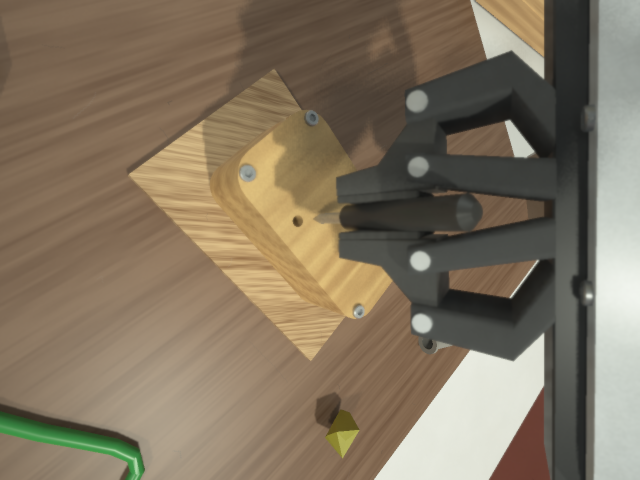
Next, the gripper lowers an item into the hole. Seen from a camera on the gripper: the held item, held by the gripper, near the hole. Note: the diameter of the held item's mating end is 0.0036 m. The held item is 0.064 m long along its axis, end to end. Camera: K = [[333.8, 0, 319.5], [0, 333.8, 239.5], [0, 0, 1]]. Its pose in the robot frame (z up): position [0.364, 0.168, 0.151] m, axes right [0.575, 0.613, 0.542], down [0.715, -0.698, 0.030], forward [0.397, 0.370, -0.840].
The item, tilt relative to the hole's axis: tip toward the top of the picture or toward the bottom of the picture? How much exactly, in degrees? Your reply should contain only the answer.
0.0°
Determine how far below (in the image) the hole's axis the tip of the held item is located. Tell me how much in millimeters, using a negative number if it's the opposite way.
-0.6
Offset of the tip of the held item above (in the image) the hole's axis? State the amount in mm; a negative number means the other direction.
0.6
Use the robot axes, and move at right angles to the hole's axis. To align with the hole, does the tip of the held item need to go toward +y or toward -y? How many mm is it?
2.4 mm -y
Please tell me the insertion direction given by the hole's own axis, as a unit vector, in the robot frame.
[0.00, 0.00, -1.00]
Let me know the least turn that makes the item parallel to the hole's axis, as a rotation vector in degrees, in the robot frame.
[0, 0, 0]
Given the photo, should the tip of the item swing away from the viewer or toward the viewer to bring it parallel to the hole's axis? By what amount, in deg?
0.0°
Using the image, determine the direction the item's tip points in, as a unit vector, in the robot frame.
[0.00, 0.00, -1.00]
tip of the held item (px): (313, 218)
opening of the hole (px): (297, 221)
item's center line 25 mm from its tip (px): (356, 217)
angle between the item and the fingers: 28.5°
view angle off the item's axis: 31.7°
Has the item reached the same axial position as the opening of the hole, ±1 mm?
no
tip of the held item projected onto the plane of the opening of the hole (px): (303, 219)
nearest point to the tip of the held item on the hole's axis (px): (307, 220)
